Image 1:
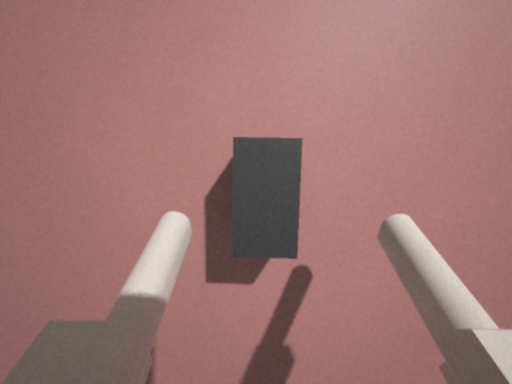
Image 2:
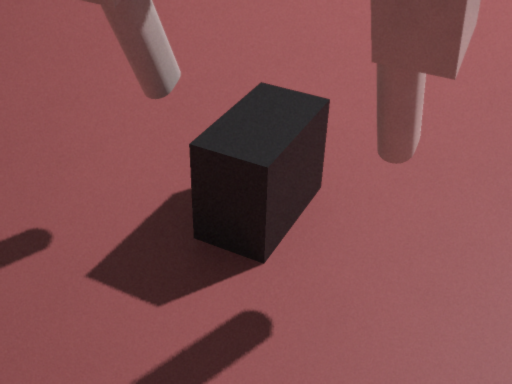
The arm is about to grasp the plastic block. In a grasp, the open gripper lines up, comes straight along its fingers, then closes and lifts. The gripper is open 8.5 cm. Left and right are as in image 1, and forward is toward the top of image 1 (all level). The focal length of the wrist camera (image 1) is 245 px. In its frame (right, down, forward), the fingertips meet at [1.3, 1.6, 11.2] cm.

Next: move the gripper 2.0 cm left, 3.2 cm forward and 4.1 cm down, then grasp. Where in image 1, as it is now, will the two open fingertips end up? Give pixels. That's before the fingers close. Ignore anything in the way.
[177, 156] and [316, 156]

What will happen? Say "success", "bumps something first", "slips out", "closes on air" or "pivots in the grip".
success

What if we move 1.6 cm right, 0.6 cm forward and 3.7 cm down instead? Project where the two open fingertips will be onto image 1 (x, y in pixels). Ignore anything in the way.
[235, 200] and [377, 201]

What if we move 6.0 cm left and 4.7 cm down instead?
[121, 205] and [250, 207]

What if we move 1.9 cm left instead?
[152, 225] and [336, 227]

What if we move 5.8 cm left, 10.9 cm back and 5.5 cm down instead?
[141, 346] and [254, 349]

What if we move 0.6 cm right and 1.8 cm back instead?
[205, 262] and [388, 265]

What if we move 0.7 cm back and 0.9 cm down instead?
[197, 234] and [369, 236]

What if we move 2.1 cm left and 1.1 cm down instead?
[157, 219] and [326, 221]
